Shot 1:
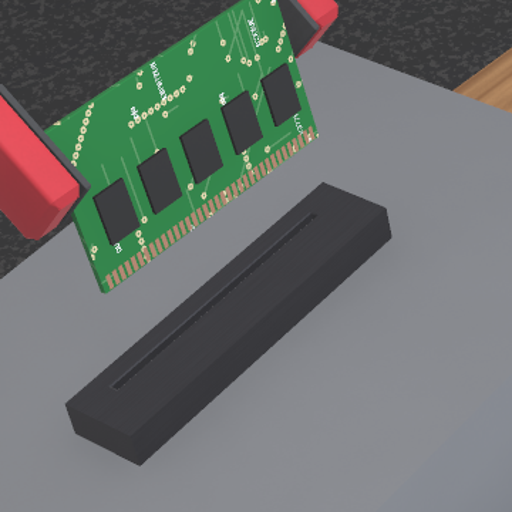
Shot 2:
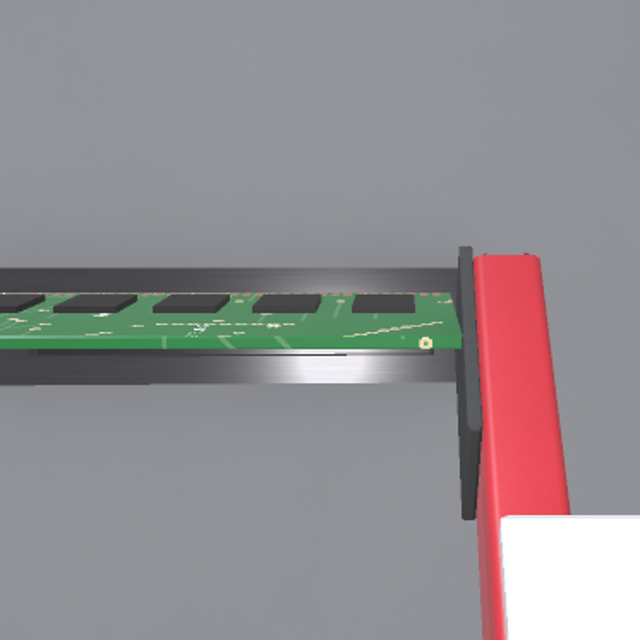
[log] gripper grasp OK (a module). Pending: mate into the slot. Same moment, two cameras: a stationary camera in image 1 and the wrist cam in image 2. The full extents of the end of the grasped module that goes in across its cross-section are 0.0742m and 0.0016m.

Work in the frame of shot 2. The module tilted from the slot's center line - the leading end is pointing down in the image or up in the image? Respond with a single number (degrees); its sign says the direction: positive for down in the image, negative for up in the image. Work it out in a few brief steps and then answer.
Leading end at (218, 297)
30 mm back along its center line: (182, 326)
If it were straight, that would be at (196, 285)
The difference has a component of 41.1 px down in the image
At about 7.43 px/mm, that's 41.1 / 7.43 = 5.5 mm
Its tail end leans asin(5.5 / 30) = 11° that way, so its leading end points up in the image
So: -11

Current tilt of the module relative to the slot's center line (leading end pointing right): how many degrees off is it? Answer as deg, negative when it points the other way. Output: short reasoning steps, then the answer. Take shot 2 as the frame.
Leading end at (218, 297)
30 mm back along its center line: (182, 326)
If it were straight, that would be at (196, 285)
The difference has a component of 14.4 px left
At about 7.51 px/mm, that's 14.4 / 7.51 = 1.9 mm
Its tail end leans asin(1.9 / 30) = 4° that way, so its leading end points right
So: 4

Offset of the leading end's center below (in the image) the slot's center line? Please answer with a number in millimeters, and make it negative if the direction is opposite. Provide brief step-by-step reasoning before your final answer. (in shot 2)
Leading end at (218, 297), slot at (233, 348)
Gap along the axis ≈ 31.5 mm
Pushed straight in, it lands at (235, 306)
Its miss has a component of 42.3 px up in the image
Scale that way ≈ 5.34 px/mm
Offset = 42.3 / 5.34 = 7.9 mm
So: -7.9
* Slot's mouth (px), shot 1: (217, 297)
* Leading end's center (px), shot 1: (214, 211)
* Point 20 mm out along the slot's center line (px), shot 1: (201, 236)
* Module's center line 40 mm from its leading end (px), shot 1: (164, 65)
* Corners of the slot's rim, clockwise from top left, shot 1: (114, 383), (308, 214), (314, 217), (120, 386)
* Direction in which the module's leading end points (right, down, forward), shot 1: [0.18, 0.81, 0.55]
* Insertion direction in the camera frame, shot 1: [0.06, 0.73, 0.68]
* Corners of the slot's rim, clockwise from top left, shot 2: (36, 344), (426, 342), (426, 353), (35, 355)
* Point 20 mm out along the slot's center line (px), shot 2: (223, 347)
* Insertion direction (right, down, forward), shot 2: [-0.06, 0.11, 0.99]
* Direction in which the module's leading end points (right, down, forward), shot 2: [0.00, -0.07, 1.00]
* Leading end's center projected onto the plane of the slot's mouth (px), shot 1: (240, 308)

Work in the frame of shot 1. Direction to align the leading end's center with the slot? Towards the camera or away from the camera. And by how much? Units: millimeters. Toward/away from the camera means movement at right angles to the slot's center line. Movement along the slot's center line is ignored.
Away, 6.4 mm

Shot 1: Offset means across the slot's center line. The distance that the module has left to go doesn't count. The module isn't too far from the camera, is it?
No, it isn't.
